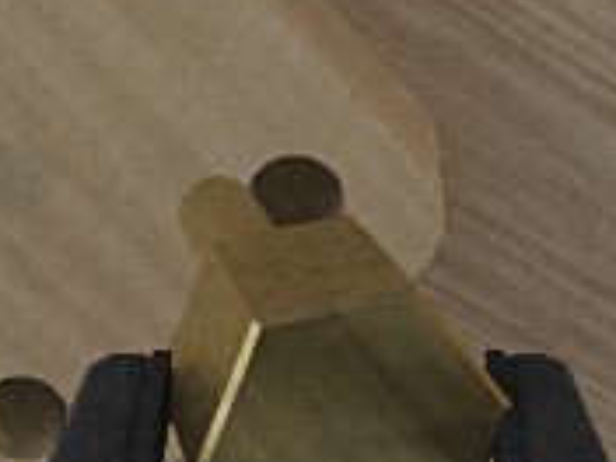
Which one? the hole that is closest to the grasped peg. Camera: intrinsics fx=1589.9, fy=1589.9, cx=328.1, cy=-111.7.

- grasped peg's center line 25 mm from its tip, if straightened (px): [188, 348]
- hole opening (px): [295, 201]
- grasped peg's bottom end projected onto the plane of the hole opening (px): [229, 164]
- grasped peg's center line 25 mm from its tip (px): [265, 294]
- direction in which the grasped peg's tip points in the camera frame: [-0.22, -0.06, 0.97]

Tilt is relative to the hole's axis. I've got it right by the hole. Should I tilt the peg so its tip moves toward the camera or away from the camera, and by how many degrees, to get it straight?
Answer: Tip toward the camera, 13°

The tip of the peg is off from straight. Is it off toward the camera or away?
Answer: away
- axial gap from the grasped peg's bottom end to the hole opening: 12.3 mm
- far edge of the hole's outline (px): [287, 245]
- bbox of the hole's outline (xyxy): [246, 155, 344, 246]

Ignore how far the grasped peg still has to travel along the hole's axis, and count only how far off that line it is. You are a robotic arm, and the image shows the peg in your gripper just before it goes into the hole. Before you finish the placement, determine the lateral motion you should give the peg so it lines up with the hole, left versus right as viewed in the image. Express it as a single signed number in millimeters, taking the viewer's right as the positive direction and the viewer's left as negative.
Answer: +7.5 mm

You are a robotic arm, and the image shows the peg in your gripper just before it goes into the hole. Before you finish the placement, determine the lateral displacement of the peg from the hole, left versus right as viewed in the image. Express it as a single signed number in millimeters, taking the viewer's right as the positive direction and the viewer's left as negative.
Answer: -7.5 mm

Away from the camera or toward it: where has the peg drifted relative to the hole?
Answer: Toward it

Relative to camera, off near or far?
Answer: Near

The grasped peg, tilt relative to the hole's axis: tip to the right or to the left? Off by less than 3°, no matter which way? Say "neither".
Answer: left
